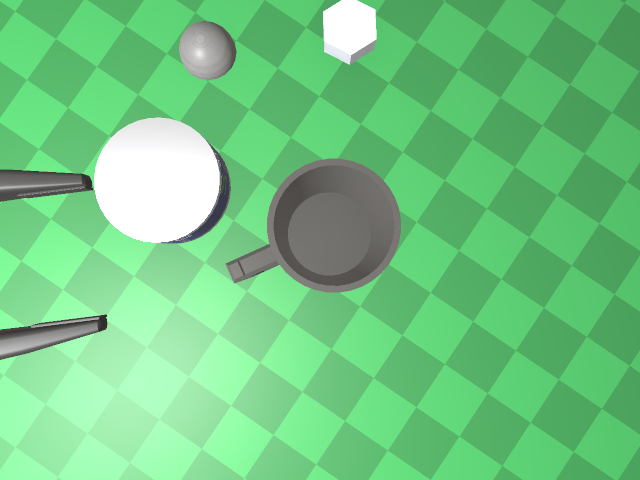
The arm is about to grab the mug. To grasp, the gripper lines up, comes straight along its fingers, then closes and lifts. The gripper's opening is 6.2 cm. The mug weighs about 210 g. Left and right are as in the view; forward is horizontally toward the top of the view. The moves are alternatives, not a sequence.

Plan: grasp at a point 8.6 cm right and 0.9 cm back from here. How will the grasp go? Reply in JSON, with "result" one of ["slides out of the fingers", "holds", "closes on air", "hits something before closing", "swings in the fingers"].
{"result": "closes on air"}

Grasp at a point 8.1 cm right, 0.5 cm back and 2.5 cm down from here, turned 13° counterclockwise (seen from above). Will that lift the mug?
Yes

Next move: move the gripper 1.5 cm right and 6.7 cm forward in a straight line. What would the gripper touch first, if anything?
Nothing
